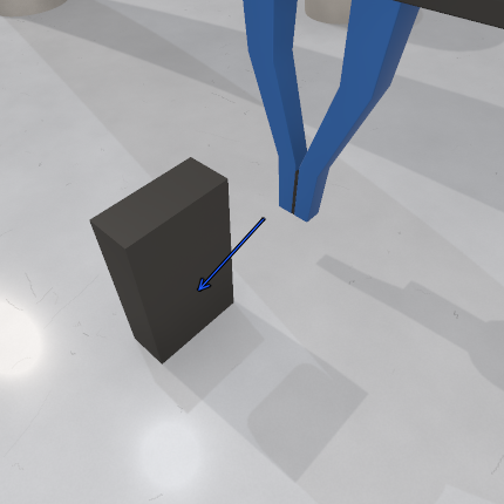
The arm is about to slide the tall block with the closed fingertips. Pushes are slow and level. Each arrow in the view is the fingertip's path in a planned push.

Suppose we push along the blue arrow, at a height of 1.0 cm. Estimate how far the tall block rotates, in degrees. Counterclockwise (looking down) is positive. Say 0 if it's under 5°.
0
